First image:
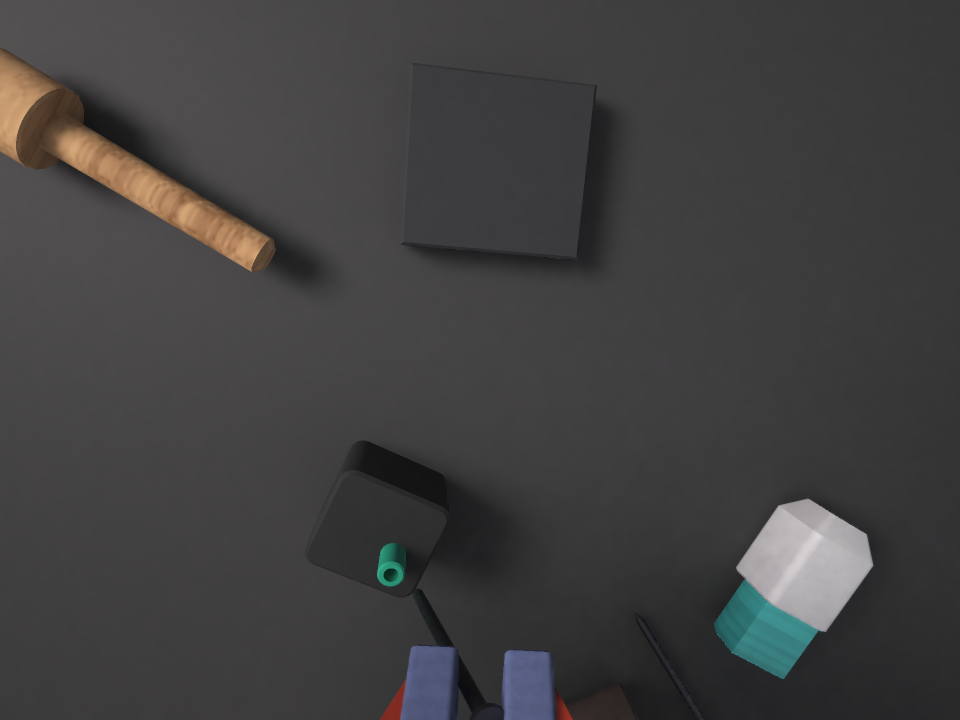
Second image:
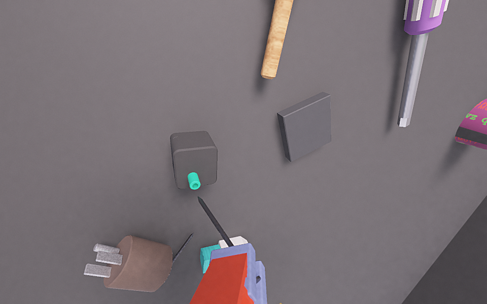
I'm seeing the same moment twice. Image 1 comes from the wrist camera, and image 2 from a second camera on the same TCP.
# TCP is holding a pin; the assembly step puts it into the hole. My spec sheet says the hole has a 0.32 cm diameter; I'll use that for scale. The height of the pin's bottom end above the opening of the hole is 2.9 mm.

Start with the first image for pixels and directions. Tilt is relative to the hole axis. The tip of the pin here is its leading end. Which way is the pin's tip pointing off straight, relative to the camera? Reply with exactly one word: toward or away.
away

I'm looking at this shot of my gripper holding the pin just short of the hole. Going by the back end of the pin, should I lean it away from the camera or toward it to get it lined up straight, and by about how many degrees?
Away from the camera, 12°

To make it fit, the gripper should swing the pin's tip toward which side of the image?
Right

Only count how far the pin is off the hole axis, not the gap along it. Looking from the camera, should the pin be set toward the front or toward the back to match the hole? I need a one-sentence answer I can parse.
It should be set toward the front.

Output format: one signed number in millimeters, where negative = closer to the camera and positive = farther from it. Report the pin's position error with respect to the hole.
1.4

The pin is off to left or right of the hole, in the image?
Right
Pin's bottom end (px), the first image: (414, 588)
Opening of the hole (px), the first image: (391, 575)
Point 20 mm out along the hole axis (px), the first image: (385, 632)
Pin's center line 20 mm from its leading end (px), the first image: (435, 627)
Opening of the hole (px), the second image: (195, 185)
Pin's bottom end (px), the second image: (197, 196)
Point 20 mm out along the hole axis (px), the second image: (202, 211)
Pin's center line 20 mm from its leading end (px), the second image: (215, 223)
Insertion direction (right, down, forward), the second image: [-0.35, -0.49, 0.80]
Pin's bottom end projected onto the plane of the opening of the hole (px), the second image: (196, 193)
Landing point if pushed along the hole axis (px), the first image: (415, 581)

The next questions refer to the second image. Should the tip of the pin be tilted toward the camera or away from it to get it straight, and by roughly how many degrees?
Away from the camera, 8°
